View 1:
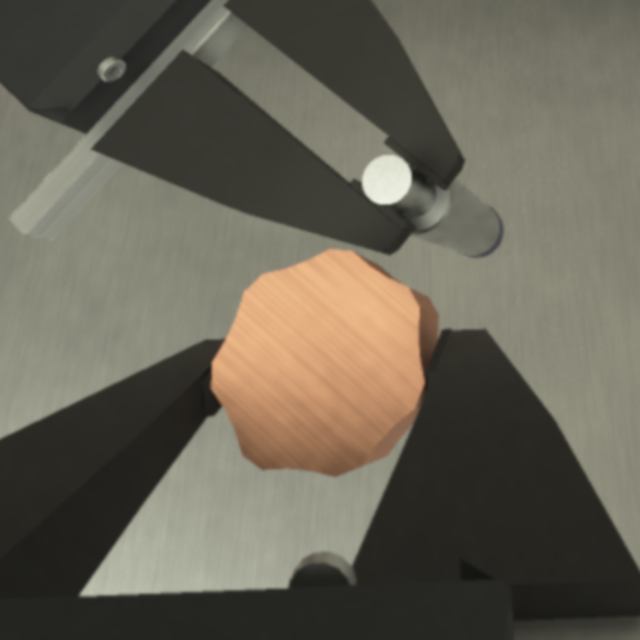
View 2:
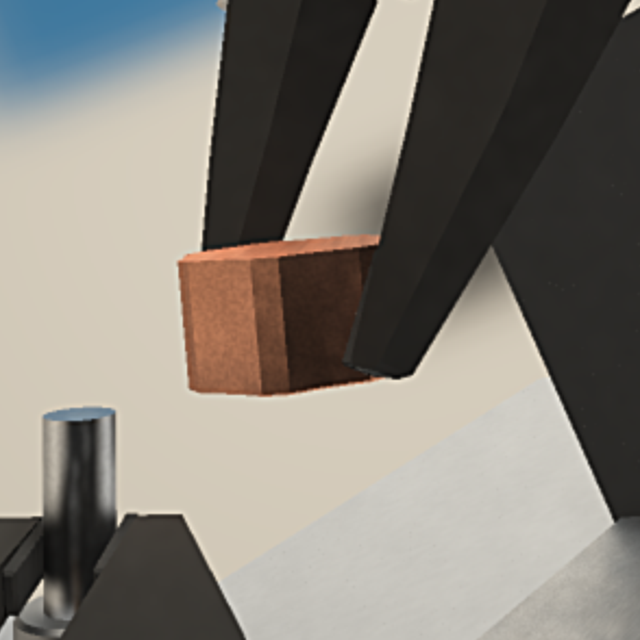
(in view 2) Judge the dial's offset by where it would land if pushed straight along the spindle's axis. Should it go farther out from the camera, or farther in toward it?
Farther in toward the camera, 10.2 mm.
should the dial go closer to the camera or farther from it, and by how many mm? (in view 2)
closer to the camera, 10.2 mm
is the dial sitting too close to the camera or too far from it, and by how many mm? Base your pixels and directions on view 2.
too far from the camera, 10.2 mm
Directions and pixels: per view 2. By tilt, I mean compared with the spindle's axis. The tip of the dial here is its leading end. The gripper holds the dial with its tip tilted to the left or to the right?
The tip is tilted to the right.
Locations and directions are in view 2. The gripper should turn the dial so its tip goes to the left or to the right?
So the tip goes to the left.
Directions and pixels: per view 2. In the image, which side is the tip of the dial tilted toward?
Right
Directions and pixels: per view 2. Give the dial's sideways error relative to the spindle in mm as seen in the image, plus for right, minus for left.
+27.5 mm
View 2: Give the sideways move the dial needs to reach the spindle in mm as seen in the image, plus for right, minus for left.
-27.5 mm
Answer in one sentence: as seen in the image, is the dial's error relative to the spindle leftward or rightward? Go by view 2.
Its error is rightward.
